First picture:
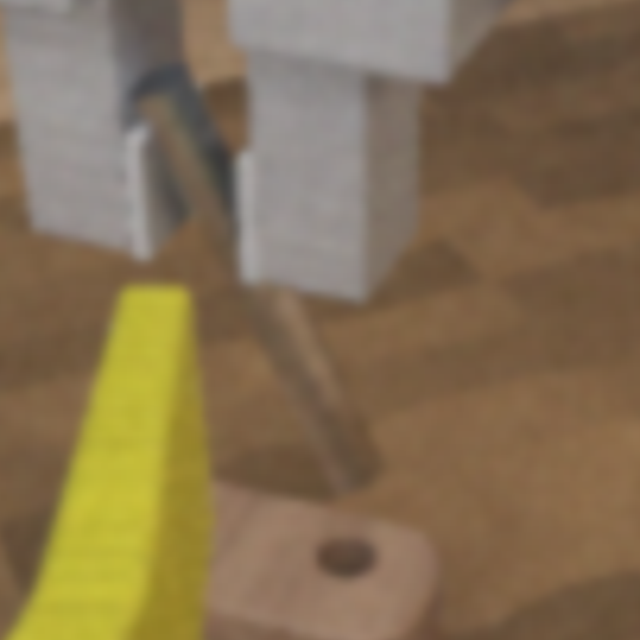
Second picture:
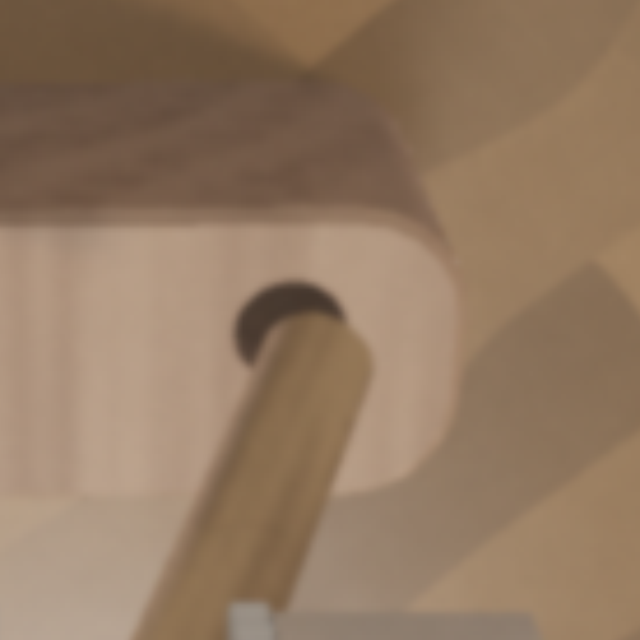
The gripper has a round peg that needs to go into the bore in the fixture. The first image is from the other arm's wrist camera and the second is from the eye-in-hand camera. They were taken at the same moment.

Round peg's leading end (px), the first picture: (358, 473)
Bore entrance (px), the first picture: (346, 557)
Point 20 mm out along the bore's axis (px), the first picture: (344, 444)
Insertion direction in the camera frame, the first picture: [-0.01, 0.76, 0.65]
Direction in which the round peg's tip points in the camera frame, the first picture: [0.34, 0.72, 0.61]
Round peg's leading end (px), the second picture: (318, 361)
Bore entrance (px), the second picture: (290, 332)
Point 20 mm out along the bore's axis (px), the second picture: (324, 472)
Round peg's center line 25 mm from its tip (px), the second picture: (223, 593)
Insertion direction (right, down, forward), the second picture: [0.00, -0.48, 0.88]
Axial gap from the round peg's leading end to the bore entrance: 12.0 mm
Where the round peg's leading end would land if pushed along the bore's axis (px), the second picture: (298, 283)
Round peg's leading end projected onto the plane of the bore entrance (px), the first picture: (359, 540)
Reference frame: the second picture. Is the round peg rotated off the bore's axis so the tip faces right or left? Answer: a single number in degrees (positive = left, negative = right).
-21
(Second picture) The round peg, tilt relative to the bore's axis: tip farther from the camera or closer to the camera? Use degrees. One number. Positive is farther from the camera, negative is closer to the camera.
-2
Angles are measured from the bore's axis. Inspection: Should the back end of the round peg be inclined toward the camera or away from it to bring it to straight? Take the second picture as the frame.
The back end should be inclined 2° toward the camera.
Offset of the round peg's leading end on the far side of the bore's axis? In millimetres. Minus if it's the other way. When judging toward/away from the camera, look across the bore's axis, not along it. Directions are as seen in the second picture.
-3.8
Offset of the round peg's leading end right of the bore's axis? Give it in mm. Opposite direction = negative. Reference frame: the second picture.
1.4
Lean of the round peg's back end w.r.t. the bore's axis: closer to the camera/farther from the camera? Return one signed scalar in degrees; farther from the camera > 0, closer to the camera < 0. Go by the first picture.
1
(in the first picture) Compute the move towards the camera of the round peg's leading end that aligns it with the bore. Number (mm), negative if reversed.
3.6
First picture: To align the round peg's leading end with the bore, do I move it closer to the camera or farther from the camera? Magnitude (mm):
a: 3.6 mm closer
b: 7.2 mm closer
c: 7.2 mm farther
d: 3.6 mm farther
a
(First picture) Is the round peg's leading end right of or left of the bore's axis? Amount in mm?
Right, 1.9 mm
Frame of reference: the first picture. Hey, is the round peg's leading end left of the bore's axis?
No
